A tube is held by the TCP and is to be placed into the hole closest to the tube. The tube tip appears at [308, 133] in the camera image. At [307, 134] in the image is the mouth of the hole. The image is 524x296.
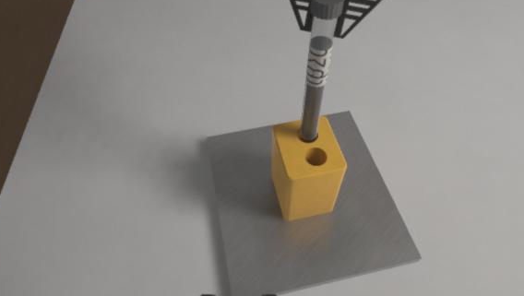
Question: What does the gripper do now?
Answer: It's lined up and straight, so slide it straight in.
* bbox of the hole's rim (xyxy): [296, 126, 318, 143]
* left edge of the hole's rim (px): [296, 132]
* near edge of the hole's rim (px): [306, 143]
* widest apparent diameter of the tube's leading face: 16 px
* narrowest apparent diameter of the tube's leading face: 12 px
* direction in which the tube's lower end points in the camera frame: [0.02, 0.60, 0.80]
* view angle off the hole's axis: 37°
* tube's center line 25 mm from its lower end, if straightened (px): [311, 109]
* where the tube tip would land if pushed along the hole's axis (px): [308, 134]
